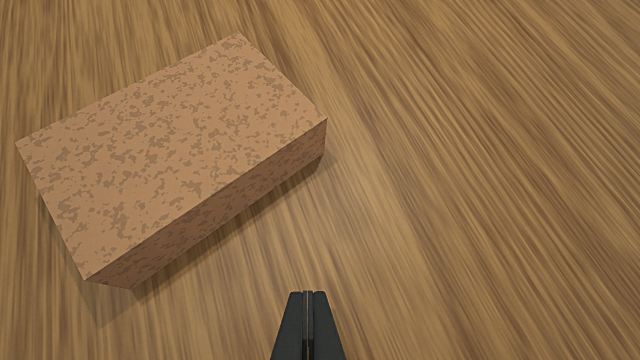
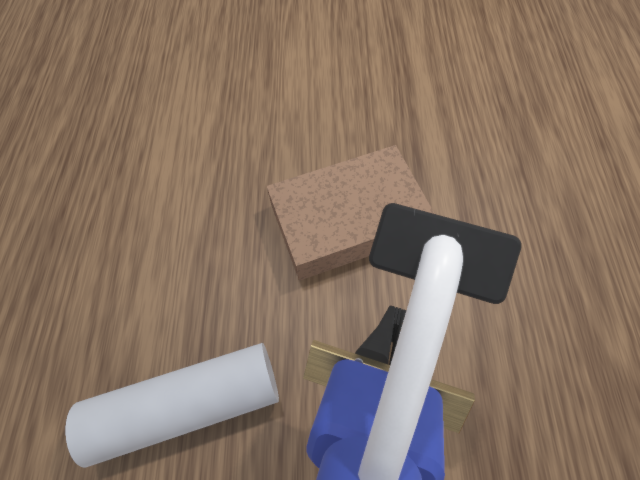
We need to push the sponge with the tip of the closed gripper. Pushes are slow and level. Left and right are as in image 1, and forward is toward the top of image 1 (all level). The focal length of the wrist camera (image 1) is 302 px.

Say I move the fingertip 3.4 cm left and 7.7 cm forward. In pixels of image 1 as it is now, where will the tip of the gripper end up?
[241, 134]

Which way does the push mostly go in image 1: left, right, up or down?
up

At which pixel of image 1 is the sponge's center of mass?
[190, 148]

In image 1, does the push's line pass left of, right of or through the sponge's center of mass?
Right of it

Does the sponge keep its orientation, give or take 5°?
No.
